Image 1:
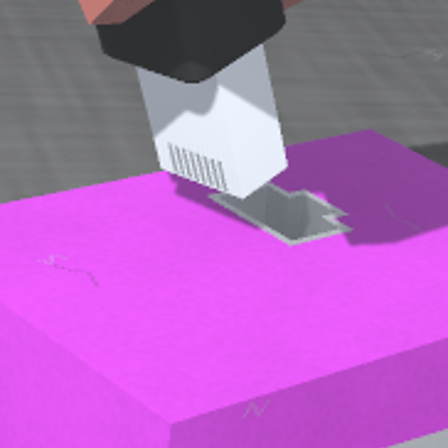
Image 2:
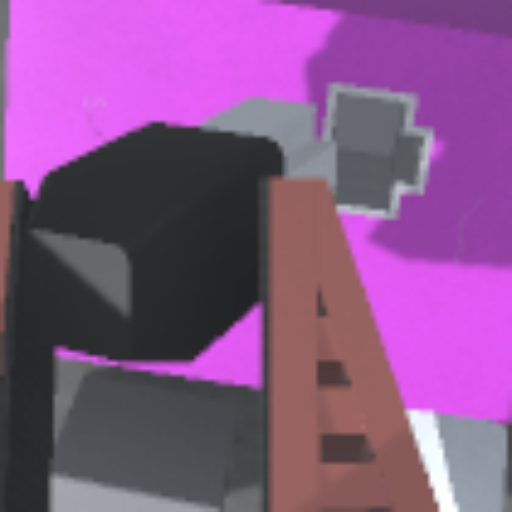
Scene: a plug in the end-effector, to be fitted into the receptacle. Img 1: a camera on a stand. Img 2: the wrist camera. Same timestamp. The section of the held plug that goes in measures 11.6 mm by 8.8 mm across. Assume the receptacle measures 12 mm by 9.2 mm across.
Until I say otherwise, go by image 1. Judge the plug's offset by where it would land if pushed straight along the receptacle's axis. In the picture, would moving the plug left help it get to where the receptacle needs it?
No
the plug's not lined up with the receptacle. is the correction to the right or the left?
to the right
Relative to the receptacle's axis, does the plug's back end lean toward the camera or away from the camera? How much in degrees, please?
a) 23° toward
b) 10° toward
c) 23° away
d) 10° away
b
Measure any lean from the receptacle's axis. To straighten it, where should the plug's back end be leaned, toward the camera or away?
It should be leaned away from the camera.
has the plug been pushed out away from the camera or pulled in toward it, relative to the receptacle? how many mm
pulled in toward the camera, 4.7 mm
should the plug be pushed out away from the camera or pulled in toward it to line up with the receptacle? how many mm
pushed out away from the camera, 4.7 mm
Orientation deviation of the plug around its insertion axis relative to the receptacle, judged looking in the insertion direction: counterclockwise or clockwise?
counterclockwise
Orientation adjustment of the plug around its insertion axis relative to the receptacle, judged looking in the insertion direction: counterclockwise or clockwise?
clockwise
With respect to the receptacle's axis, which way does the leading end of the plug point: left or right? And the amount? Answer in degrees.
Right, 16°
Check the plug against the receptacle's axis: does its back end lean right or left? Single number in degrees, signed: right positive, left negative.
-16
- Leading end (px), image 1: [224, 169]
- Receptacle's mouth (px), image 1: [279, 213]
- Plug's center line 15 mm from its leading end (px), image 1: [195, 40]
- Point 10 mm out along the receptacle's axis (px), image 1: [290, 125]
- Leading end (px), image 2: [283, 158]
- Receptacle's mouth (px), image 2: [364, 152]
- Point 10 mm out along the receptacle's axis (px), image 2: [360, 193]
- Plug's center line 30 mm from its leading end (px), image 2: [124, 263]
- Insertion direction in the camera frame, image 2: [0.07, -0.44, 0.89]
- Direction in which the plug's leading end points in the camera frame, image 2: [0.38, -0.32, 0.87]
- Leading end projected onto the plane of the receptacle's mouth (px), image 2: [289, 135]
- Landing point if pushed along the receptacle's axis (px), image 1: [218, 223]
